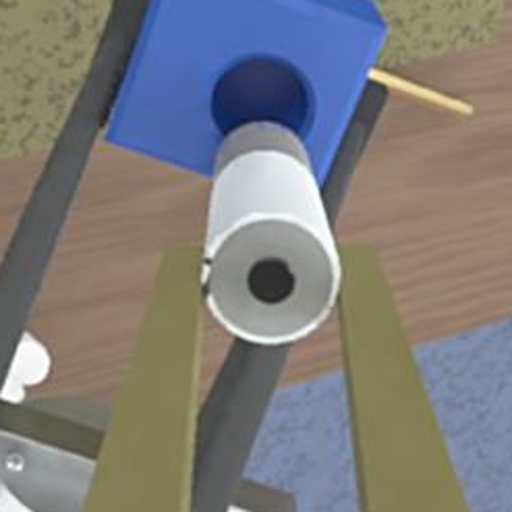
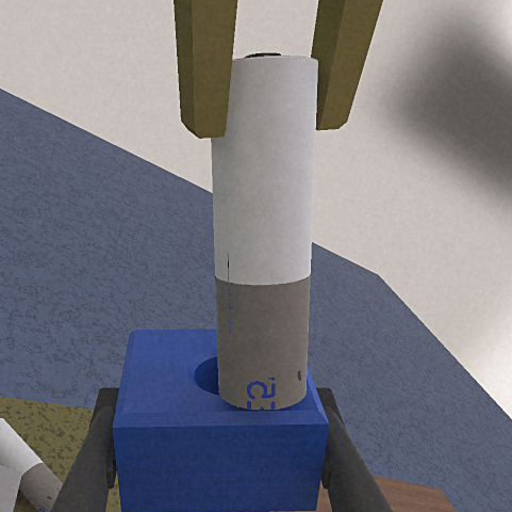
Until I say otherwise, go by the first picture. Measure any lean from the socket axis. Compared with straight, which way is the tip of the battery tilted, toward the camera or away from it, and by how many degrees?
Away from the camera, 9°

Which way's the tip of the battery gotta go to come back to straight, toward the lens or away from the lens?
Toward

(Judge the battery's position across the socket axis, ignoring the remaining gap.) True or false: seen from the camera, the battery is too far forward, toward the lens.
False
